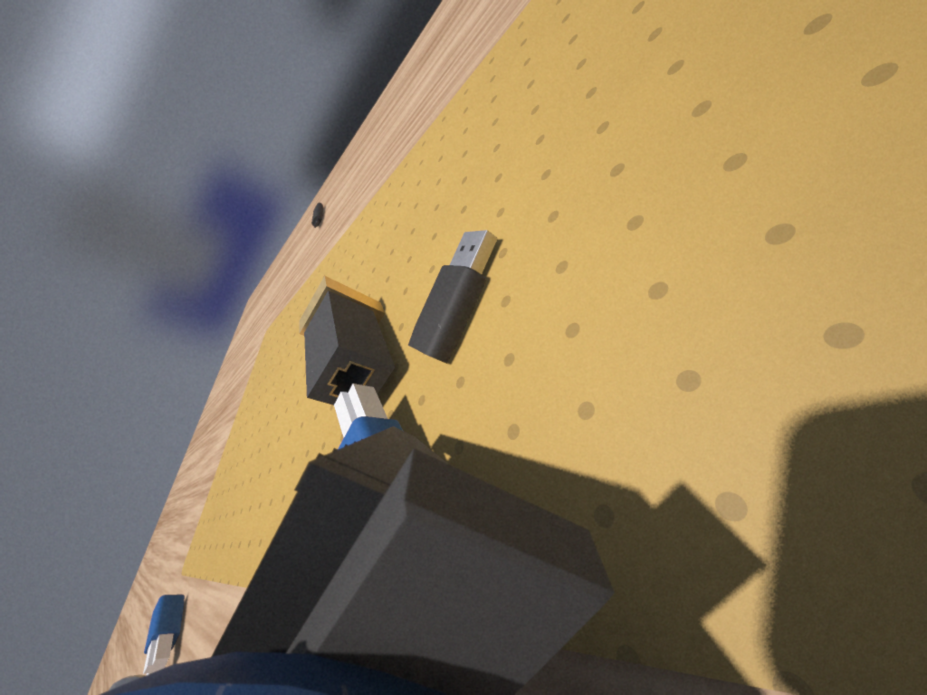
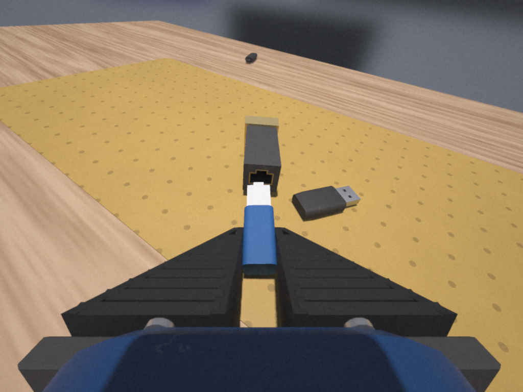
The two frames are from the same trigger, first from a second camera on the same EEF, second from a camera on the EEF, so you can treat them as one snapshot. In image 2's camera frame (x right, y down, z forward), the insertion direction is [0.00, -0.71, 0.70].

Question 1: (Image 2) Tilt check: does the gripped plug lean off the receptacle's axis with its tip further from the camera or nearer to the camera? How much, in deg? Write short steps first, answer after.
Tip at [258, 188]
30 mm back along its center line: [259, 241]
If it were straight, that would be at [258, 237]
The difference has a component of 4.1 px further from the camera
At about 1.25 px/mm, that's 4.1 / 1.25 = 3.3 mm
Its rear end leans asin(3.3 / 30) = 6° that way, so its tip points nearer to the camera
=> Nearer, 6°
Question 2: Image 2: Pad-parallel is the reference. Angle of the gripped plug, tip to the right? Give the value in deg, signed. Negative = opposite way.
-1
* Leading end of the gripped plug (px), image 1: [355, 400]
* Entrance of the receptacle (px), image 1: [352, 382]
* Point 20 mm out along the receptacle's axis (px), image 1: [361, 425]
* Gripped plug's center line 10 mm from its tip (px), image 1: [363, 423]
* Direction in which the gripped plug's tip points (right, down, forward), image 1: [-0.45, -0.51, 0.73]
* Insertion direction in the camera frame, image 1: [-0.36, -0.49, 0.79]
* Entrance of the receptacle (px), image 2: [260, 178]
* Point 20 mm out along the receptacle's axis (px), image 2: [261, 205]
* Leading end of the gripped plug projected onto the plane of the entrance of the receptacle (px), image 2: [258, 179]
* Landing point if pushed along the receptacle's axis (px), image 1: [352, 385]
